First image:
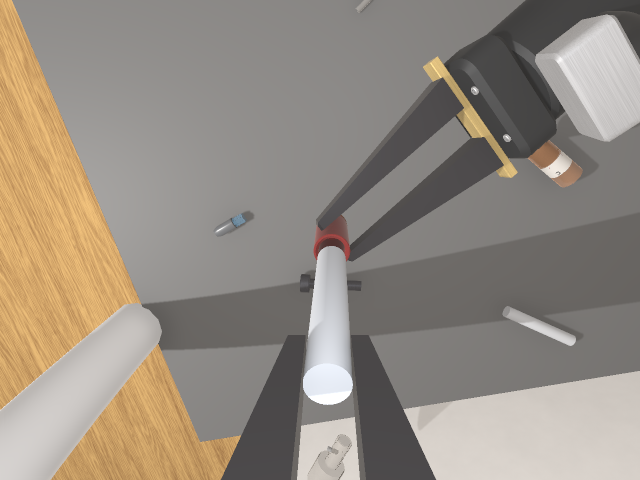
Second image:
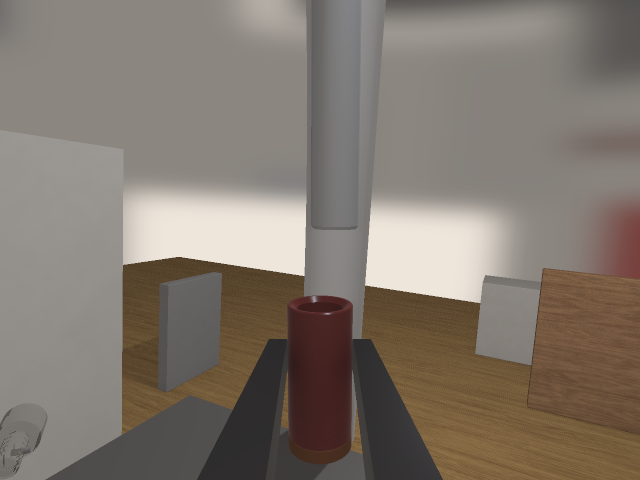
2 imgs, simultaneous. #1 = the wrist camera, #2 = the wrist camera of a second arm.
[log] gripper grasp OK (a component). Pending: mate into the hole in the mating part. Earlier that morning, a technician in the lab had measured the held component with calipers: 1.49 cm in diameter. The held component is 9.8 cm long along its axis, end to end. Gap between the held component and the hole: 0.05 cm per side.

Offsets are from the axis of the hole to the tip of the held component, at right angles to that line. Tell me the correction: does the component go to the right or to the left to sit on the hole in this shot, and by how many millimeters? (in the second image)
To the left, 4.7 millimeters
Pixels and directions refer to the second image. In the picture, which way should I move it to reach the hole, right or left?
left
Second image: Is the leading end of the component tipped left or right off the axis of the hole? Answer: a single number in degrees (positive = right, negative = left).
0
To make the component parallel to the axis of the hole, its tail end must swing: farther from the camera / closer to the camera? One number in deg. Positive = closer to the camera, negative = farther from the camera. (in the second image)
+1
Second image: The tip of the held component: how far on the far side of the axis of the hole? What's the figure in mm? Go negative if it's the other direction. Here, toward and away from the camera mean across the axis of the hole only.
-3.4
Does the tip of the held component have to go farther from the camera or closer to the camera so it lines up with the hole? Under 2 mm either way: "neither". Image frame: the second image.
farther
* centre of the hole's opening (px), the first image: (331, 251)
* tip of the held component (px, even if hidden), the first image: (331, 258)
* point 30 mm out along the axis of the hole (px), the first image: (332, 272)
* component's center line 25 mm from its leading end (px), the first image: (330, 278)
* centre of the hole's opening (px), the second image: (319, 303)
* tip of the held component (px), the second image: (334, 228)
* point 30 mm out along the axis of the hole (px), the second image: (319, 213)
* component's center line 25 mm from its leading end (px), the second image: (335, 147)
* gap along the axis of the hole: 25.4 mm
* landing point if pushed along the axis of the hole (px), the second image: (334, 306)
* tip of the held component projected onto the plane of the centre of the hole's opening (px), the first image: (331, 242)
